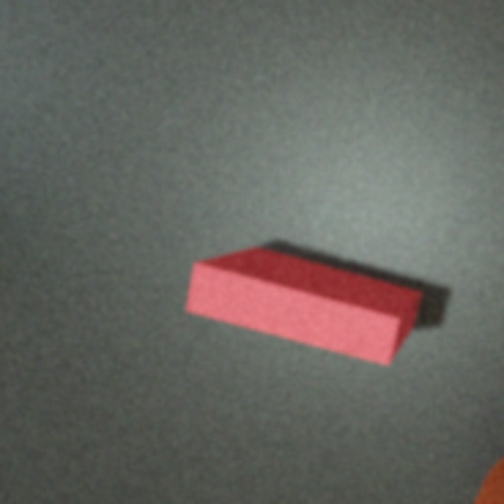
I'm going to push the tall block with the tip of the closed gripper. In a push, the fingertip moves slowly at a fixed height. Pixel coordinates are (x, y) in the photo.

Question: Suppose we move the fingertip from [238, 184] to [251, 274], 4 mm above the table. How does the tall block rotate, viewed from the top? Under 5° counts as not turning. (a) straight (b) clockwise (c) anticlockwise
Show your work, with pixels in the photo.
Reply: In the photo, it goes mostly down.
The center of mass is at [316, 300]. Projected to the push's height, it's at [332, 290].
The push's line passes left of the center of mass.
Pushing down, left of the center of mass, turns it counterclockwise.
Answer: c
